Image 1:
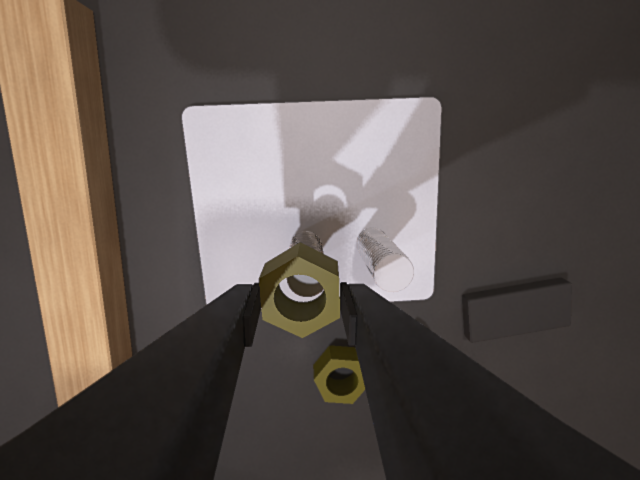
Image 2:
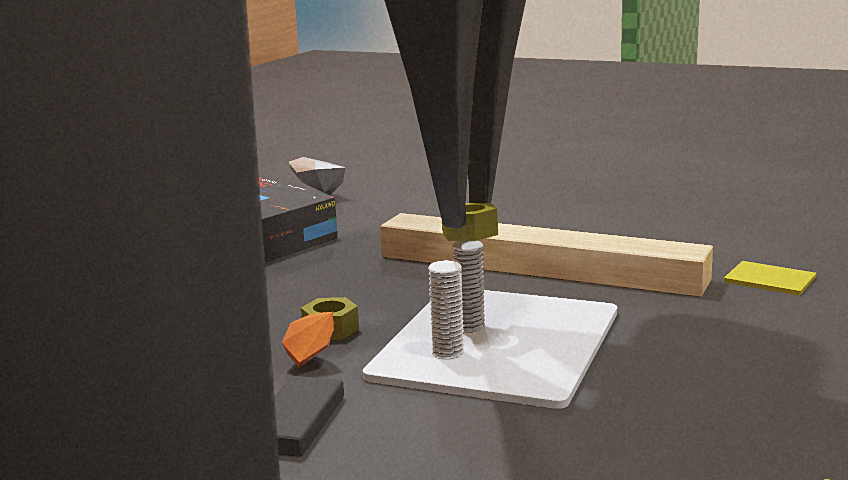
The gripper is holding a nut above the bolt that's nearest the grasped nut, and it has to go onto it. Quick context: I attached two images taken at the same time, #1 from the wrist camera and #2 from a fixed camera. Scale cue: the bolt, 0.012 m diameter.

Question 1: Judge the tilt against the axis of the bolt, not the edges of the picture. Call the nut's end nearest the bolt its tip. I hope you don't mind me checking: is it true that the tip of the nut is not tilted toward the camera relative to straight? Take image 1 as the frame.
No

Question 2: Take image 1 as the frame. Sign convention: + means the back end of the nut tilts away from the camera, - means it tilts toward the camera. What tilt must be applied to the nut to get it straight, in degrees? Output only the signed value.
-4.2

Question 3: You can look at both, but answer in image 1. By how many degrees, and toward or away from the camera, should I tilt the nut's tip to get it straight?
4.2 degrees, away from the camera.

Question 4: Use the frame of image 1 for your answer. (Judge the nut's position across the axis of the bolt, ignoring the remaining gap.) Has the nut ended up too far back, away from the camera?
No

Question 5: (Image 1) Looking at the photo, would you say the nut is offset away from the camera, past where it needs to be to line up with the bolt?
No

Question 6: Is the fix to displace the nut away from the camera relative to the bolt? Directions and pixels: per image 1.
Yes

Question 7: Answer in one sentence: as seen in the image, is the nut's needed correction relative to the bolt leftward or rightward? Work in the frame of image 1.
Its needed correction is rightward.

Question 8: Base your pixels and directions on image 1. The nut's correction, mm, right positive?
1.3 mm

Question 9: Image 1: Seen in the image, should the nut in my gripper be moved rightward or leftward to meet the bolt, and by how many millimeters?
Rightward, 1.3 mm

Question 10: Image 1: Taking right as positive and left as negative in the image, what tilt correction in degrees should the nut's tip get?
-3.8°

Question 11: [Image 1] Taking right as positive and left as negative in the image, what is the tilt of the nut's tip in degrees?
3.8°

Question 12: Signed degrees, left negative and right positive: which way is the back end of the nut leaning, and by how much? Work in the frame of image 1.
-3.8°
